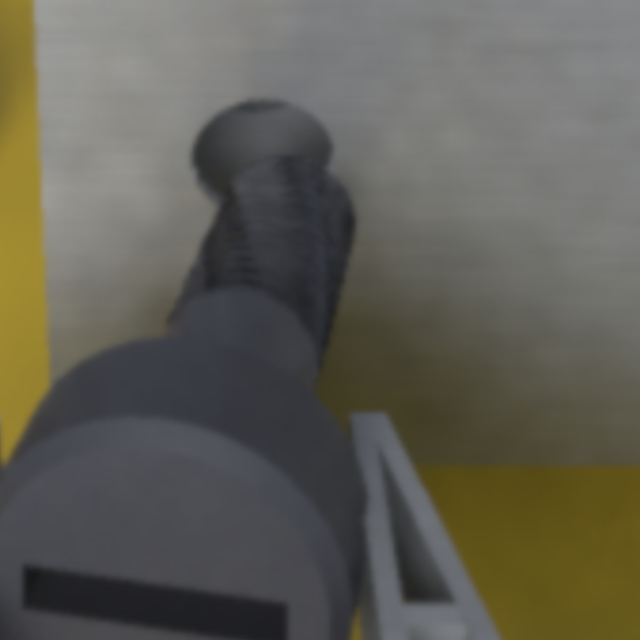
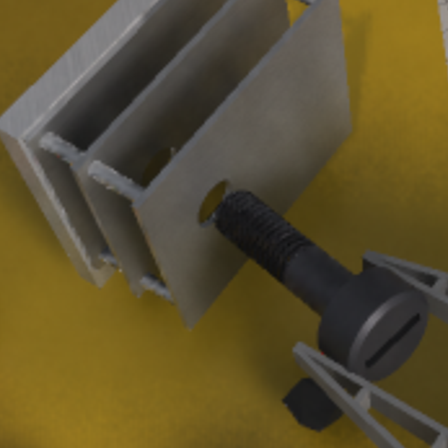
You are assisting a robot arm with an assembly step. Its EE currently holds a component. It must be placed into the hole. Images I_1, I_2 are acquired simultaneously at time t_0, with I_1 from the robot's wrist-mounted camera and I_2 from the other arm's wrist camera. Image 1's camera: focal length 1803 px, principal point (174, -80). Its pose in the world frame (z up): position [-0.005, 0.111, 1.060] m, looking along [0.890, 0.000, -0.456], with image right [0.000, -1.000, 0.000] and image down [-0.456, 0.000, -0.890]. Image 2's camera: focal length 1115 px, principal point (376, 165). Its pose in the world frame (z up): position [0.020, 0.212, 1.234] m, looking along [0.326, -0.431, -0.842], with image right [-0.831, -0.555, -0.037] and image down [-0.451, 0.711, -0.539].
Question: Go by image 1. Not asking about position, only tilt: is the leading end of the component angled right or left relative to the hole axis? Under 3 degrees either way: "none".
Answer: Right

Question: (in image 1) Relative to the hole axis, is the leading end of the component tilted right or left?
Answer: Right

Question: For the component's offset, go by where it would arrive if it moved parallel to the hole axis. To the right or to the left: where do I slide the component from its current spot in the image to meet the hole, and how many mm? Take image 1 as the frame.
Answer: To the left, 2 mm

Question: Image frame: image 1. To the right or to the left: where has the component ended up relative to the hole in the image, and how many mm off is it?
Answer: To the right, 2 mm

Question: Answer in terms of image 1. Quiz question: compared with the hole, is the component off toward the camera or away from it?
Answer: Away from it

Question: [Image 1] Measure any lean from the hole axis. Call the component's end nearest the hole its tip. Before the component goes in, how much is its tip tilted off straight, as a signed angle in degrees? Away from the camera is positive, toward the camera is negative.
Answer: +13°
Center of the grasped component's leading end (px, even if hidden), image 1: (289, 216)
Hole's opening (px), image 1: (262, 159)
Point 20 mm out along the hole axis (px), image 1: (271, 268)
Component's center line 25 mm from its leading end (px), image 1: (254, 316)
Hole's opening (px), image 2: (215, 203)
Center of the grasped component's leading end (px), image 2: (233, 210)
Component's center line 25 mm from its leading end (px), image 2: (283, 251)
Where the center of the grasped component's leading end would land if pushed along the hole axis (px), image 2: (223, 205)
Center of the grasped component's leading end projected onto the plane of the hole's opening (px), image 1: (287, 196)
